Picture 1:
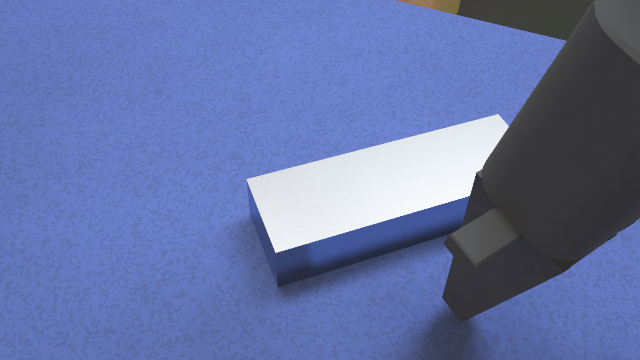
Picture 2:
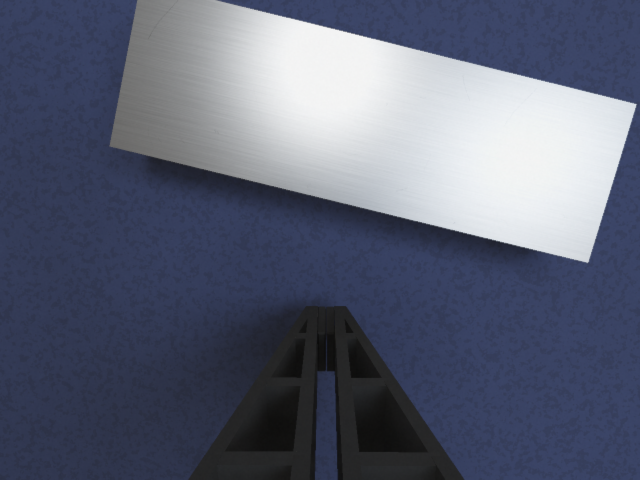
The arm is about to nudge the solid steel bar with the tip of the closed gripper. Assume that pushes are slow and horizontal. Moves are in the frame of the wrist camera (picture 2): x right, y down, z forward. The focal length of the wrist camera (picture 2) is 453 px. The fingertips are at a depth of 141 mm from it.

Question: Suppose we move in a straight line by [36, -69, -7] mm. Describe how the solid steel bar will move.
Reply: It slides, and turns counterclockwise by about 35° (seen from above).

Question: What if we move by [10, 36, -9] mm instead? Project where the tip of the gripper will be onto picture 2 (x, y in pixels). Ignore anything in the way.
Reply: [360, 453]

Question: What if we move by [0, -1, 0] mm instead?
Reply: [326, 321]

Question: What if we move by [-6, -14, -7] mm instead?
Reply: [305, 282]
